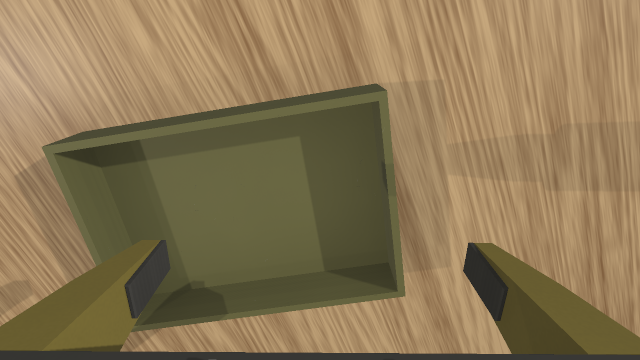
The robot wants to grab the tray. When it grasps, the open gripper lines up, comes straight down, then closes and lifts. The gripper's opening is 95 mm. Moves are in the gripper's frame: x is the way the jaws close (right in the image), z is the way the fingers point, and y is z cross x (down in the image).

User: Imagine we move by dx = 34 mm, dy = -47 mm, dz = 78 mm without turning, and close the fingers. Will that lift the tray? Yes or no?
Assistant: No

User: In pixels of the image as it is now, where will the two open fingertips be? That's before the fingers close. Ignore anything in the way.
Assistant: [291, 79] and [489, 81]

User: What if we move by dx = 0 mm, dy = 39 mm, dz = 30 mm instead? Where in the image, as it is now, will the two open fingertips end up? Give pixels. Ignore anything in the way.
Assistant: [208, 293] and [424, 295]
